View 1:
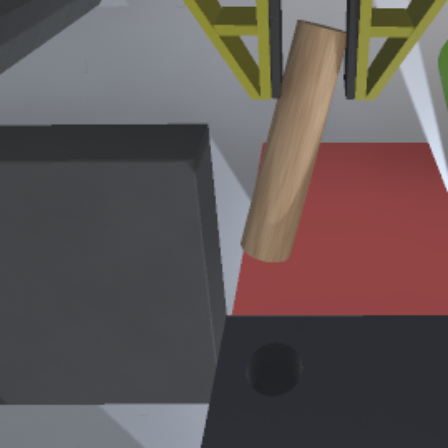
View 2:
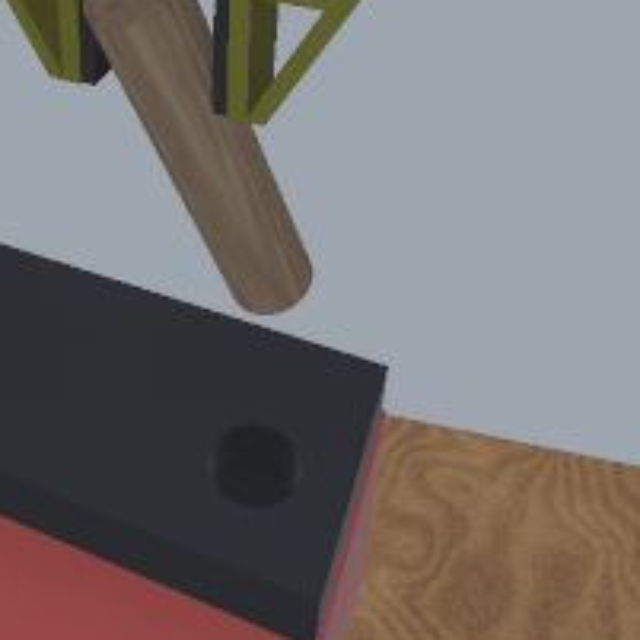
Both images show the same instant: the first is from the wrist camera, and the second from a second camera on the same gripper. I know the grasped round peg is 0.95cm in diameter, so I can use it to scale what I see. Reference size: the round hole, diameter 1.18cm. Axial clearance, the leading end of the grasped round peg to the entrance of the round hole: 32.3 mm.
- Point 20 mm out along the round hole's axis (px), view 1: [271, 296]
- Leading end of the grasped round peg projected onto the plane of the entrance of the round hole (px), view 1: [271, 369]
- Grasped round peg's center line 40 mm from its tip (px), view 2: [143, 11]
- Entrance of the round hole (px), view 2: [255, 464]

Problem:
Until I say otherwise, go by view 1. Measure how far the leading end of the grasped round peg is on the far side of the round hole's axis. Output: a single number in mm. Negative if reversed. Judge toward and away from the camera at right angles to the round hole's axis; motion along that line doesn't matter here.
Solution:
0

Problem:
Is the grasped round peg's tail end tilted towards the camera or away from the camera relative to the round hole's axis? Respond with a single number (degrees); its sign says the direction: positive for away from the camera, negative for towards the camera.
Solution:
14
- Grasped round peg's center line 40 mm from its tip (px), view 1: [319, 39]

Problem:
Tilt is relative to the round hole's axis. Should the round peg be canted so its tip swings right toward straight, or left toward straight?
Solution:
Right

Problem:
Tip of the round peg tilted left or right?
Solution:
Left

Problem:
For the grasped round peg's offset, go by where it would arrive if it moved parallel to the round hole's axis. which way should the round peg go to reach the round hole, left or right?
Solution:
right

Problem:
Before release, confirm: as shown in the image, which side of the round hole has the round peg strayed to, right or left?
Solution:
Left
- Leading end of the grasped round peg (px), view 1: [265, 247]
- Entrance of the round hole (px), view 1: [274, 368]
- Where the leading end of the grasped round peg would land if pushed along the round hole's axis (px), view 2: [260, 463]
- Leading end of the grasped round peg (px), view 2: [271, 277]
